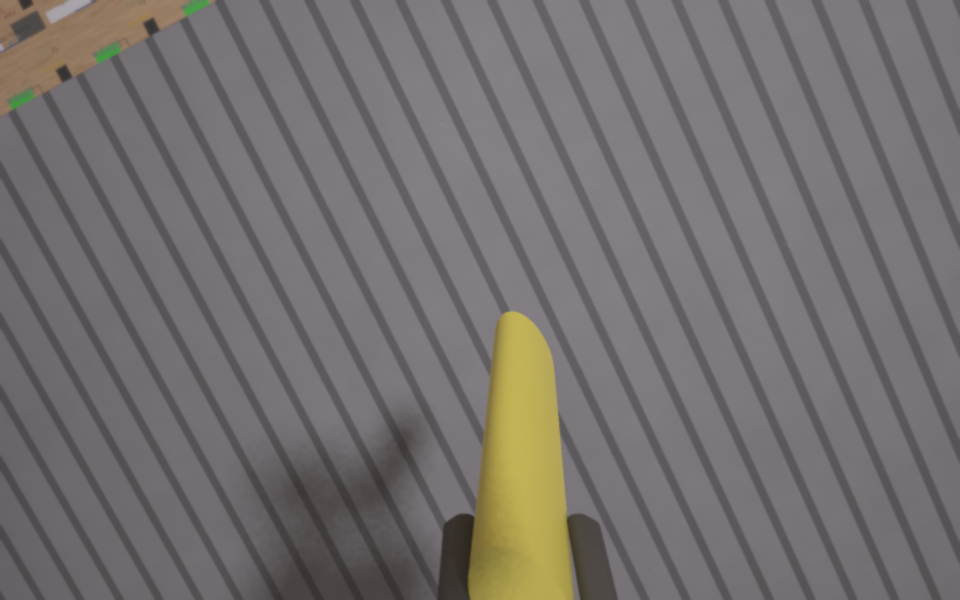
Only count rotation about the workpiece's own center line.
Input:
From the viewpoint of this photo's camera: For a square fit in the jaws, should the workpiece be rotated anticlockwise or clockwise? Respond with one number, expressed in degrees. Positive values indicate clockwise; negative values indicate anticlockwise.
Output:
21
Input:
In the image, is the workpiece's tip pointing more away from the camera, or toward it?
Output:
Away
